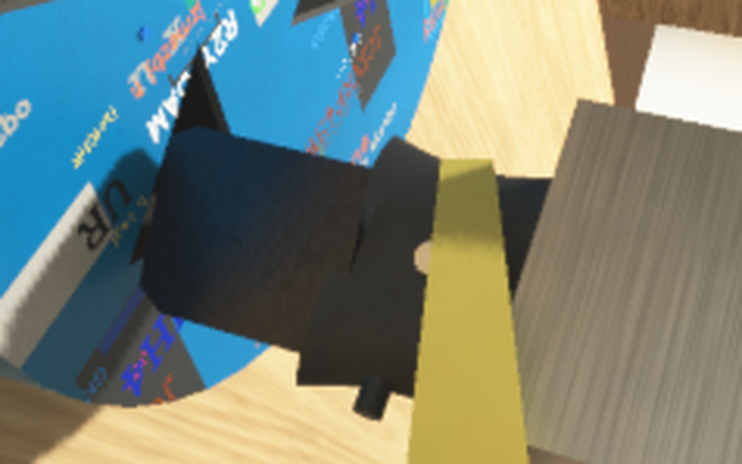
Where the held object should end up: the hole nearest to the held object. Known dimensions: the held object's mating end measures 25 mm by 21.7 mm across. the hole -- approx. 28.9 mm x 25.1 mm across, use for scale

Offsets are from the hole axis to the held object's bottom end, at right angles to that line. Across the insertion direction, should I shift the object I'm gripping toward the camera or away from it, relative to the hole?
I should shift it away from the camera.
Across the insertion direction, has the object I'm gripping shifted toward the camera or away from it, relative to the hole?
It has shifted toward the camera.
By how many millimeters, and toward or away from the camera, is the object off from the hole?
6 mm toward the camera.
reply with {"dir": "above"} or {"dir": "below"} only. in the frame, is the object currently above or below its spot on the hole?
{"dir": "below"}
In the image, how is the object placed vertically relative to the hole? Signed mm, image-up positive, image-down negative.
-6 mm
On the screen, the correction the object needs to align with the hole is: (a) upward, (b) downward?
(a) upward
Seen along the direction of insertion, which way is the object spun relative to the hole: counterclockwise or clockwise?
It's spun counterclockwise.
